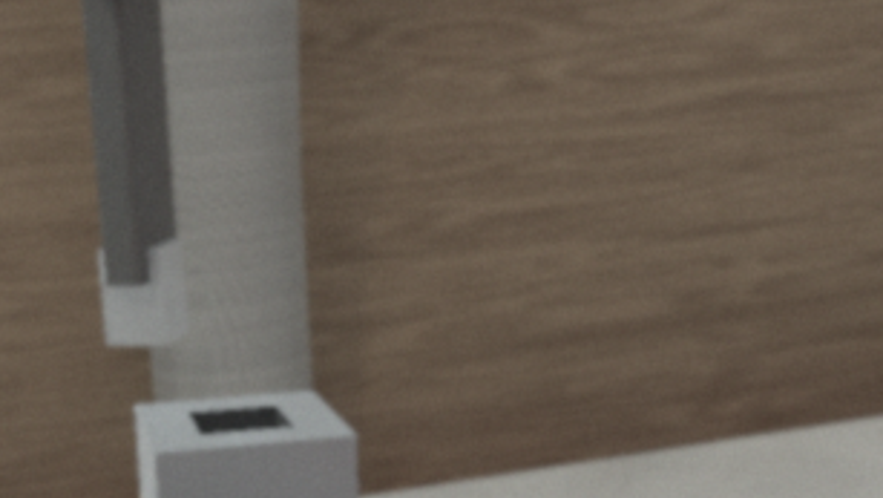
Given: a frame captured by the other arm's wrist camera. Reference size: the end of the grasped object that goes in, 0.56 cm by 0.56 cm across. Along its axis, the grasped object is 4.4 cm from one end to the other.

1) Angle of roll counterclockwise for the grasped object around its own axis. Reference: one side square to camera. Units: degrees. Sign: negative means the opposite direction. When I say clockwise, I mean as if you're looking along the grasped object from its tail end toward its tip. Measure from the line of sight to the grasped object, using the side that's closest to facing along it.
-23
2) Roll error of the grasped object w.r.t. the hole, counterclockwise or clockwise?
clockwise
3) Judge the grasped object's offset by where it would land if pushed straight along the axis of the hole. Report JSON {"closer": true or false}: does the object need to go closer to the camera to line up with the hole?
{"closer": true}
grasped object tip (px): (148, 339)
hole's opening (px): (239, 419)
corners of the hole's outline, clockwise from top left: (188, 412), (276, 405), (294, 426), (200, 435)
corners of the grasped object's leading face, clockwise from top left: (106, 345), (131, 333), (188, 333), (166, 346)
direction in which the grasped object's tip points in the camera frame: [0.05, 0.97, 0.24]
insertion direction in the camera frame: [0.04, 0.97, 0.25]
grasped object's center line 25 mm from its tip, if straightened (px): (130, 47)
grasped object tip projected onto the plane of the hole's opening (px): (148, 344)
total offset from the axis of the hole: 29.0 mm
